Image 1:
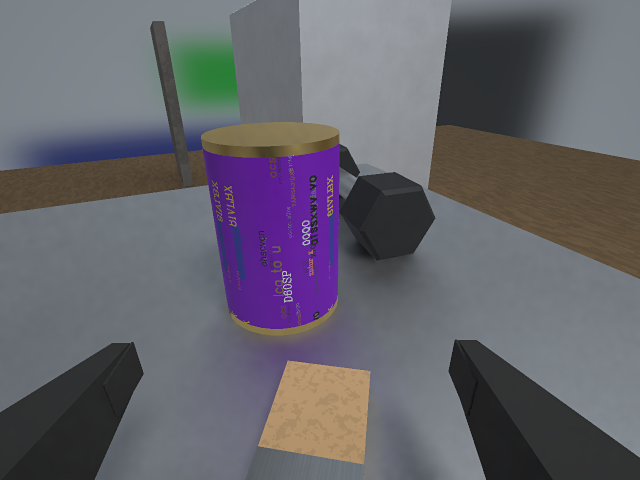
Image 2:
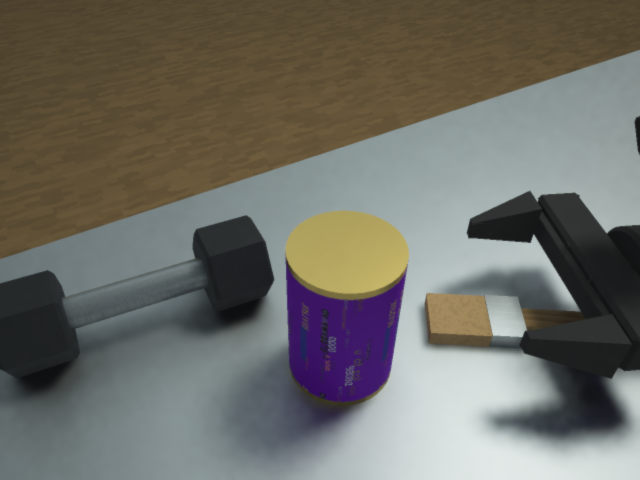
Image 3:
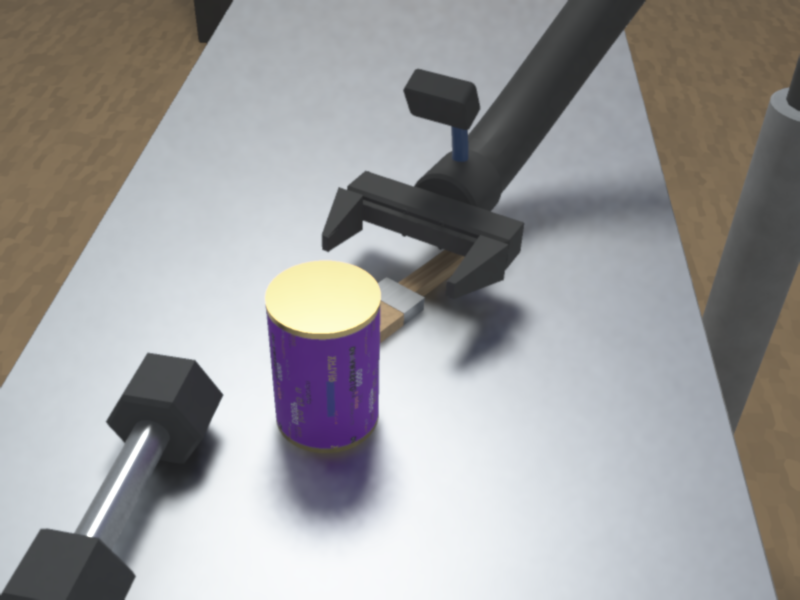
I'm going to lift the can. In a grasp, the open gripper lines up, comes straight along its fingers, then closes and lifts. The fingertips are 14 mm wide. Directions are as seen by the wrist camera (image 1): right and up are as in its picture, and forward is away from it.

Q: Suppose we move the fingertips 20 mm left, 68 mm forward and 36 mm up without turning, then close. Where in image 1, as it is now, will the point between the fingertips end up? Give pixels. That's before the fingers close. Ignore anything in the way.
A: [265, 247]

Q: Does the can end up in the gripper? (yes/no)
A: no

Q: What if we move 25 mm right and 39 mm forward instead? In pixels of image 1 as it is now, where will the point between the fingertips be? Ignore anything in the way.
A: [357, 327]

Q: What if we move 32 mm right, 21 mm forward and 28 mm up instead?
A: [378, 268]
